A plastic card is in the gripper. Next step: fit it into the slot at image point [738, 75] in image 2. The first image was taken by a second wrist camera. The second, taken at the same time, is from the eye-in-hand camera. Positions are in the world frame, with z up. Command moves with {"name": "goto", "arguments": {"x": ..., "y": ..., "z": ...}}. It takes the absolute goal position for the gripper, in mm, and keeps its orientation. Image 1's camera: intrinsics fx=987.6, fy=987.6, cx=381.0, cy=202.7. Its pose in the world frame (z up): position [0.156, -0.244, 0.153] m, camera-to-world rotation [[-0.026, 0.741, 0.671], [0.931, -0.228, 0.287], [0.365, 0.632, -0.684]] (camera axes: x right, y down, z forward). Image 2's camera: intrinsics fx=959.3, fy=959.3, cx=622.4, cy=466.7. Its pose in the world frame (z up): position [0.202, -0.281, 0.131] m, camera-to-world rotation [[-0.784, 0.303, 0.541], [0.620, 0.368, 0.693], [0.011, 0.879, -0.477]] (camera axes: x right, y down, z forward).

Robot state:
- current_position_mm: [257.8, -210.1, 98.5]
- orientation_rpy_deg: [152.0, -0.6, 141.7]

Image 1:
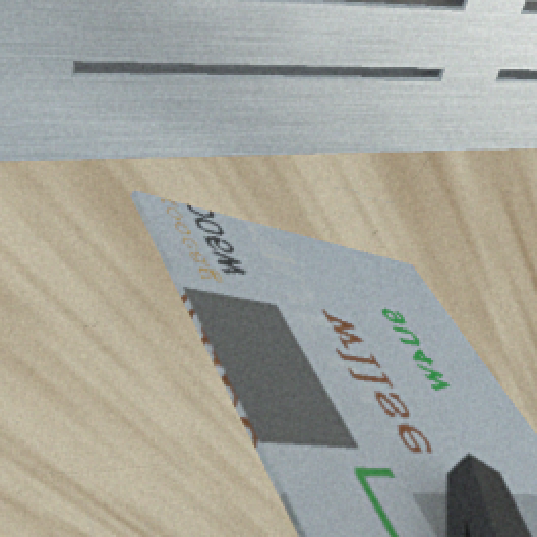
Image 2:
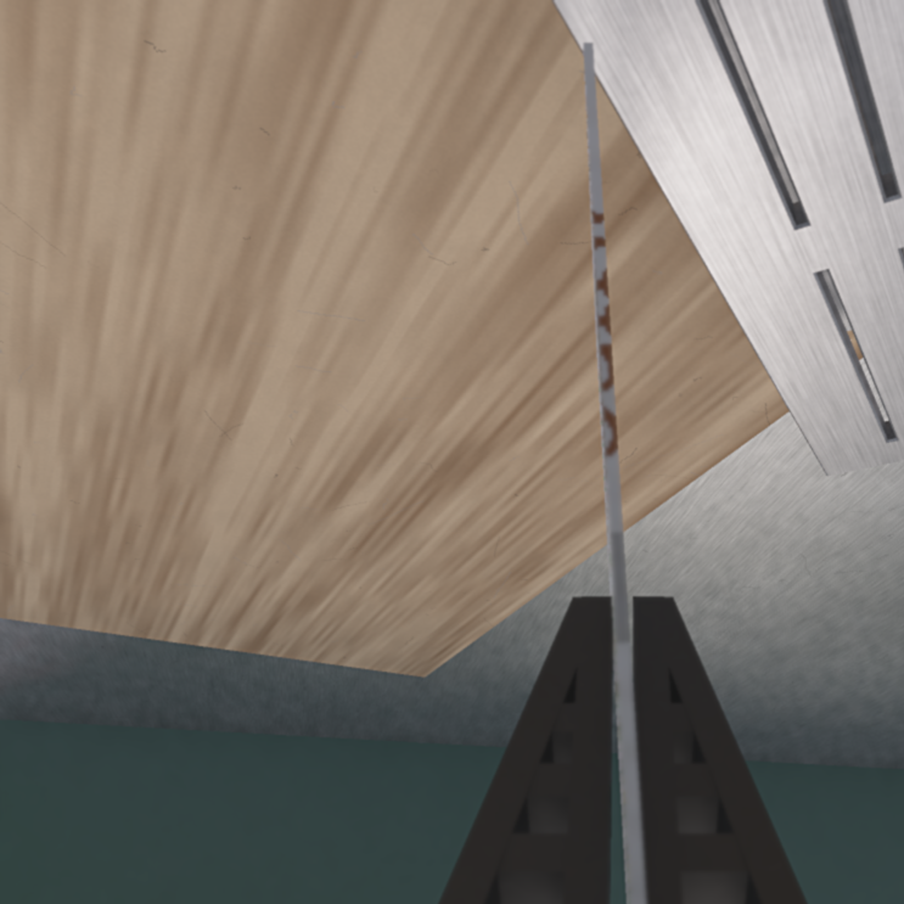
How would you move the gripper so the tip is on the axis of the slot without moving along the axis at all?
{"name": "goto", "arguments": {"x": 238.5, "y": -207.5, "z": 98.5}}
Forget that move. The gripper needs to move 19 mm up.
{"name": "goto", "arguments": {"x": 257.8, "y": -210.1, "z": 117.5}}
